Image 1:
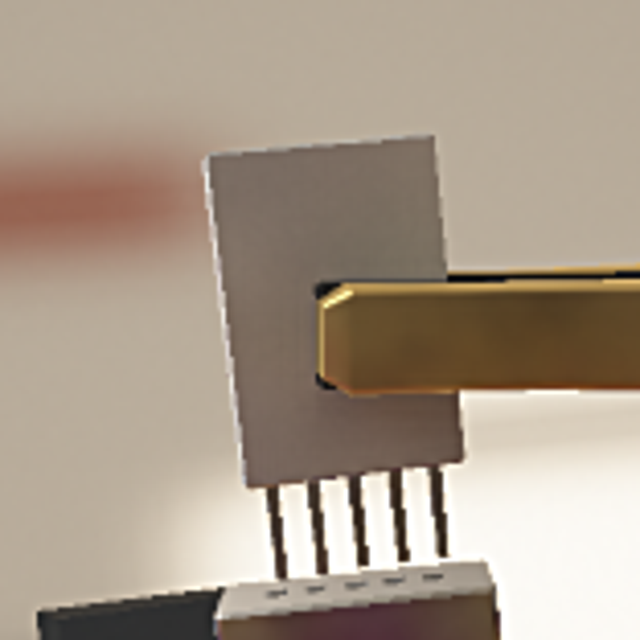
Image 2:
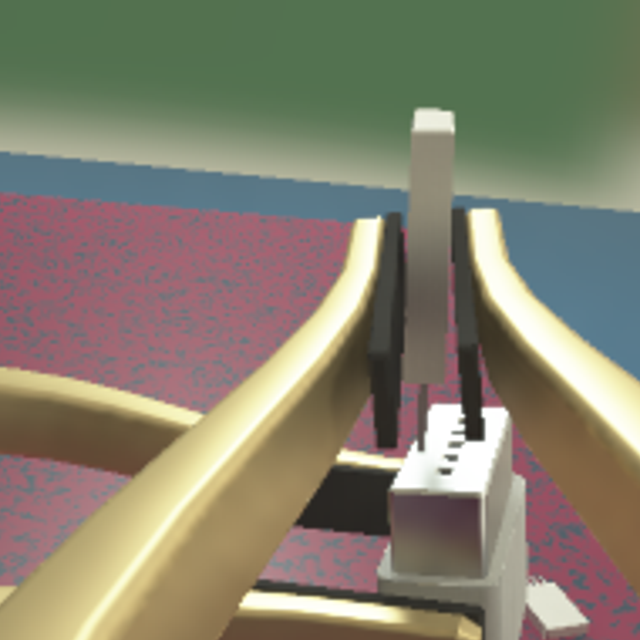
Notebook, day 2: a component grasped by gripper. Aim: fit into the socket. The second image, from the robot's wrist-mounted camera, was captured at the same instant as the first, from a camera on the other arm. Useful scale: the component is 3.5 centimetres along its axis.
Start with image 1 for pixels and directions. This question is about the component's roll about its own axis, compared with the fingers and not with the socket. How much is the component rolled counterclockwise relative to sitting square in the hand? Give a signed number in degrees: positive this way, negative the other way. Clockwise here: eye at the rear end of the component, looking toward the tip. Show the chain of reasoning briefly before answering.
Across its tip, its midline runs from [276, 580] to [449, 555]
Square in the fingers, that would run from [276, 580] to [449, 555]
So it's rolled about 0°
Final answer: 0
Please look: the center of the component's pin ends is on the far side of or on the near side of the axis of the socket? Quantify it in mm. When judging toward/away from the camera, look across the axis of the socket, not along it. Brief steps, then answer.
Image 1: tip at [363, 567], socket at [355, 585]
Image 2: tip at [422, 425], socket at [455, 444]
Let g be the gap along the axis, d the offset away from image 1's camera, and s the offset to the right in image 1
s ≈ 0.9 mm
In image 1 it looks 1.4 mm out along the axis: 0.97 g + 0.26 d = 1.4
In image 2 it looks -3.7 mm across the axis (right is positive): 0.99 d - 0.15 s = -3.7
Solving: g = 2.4 mm, d = -3.6 mm
Final answer: 3.6 mm to the near side
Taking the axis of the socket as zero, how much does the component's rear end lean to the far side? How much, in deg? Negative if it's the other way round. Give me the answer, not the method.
3
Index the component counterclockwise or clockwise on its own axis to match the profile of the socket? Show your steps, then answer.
Across its tip, its midline runs from [276, 580] to [449, 555]
Matched to the socket, that would run from [275, 577] to [451, 558]
So it's rolled about 10° counterclockwise
Final answer: Clockwise
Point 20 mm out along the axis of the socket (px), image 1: [330, 359]
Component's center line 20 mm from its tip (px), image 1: [337, 332]
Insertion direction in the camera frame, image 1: [0.10, 0.97, 0.21]
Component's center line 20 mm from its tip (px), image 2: [428, 252]
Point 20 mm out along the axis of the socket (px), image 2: [451, 272]
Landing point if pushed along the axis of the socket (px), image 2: [422, 446]
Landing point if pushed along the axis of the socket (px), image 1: [366, 594]
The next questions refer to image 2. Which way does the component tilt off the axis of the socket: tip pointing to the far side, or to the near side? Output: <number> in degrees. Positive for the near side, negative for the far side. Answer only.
0
